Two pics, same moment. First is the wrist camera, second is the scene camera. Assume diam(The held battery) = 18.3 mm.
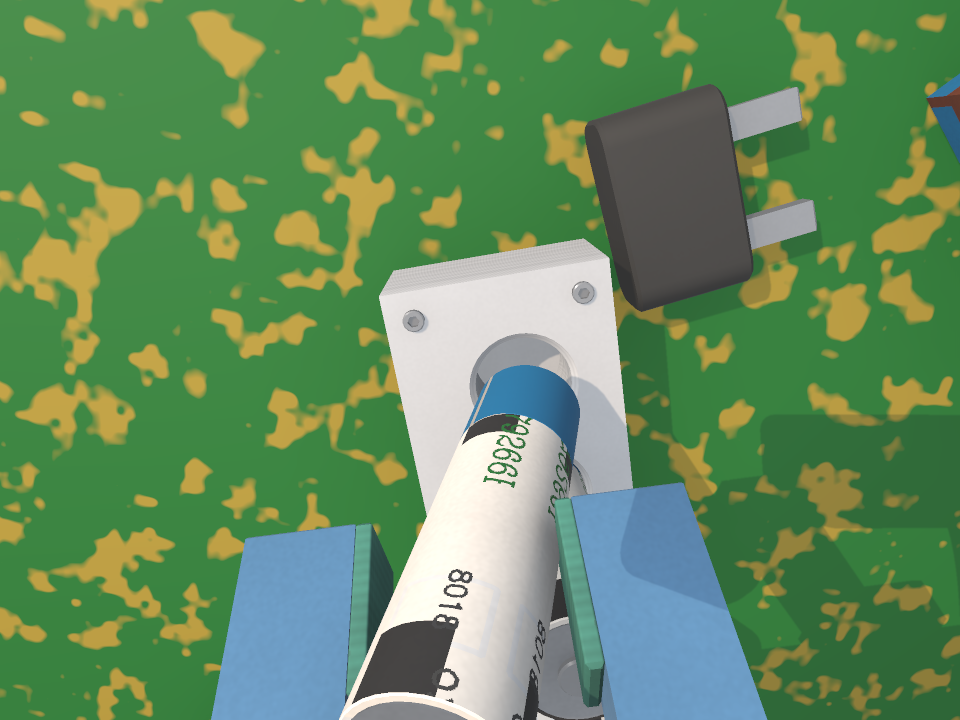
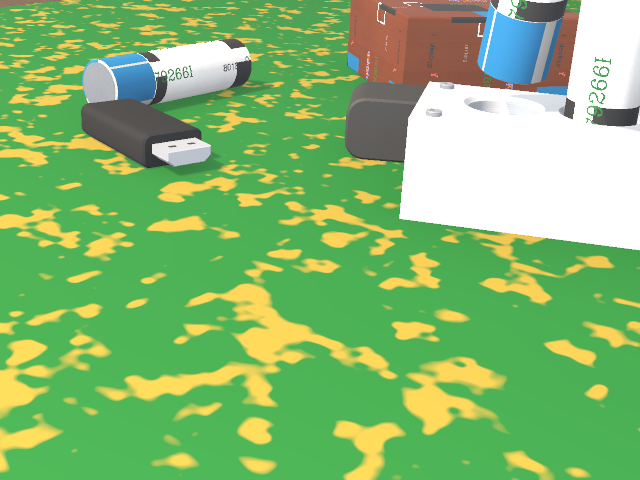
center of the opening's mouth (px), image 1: [524, 386]
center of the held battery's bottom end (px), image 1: [528, 409]
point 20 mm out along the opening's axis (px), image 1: [535, 428]
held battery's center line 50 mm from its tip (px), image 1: [465, 633]
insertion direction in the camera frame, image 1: [-0.02, -0.31, 0.95]
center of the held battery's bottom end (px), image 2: [512, 68]
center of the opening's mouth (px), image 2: [504, 104]
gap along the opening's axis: 10 mm
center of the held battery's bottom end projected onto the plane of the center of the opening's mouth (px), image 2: [507, 105]
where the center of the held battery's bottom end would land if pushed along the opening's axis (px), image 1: [523, 390]
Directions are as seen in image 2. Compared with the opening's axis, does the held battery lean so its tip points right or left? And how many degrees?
left, 6°
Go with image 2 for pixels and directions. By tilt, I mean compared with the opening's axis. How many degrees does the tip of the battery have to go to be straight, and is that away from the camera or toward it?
15°, toward the camera
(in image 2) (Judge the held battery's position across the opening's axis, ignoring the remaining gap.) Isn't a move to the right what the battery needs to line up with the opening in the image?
No
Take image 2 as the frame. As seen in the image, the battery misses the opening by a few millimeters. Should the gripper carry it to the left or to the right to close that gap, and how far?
To the left, 1 mm
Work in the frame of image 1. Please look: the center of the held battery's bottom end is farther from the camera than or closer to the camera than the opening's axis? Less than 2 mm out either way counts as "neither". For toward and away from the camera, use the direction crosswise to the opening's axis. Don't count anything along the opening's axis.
neither
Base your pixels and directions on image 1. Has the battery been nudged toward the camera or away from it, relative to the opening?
Away from it
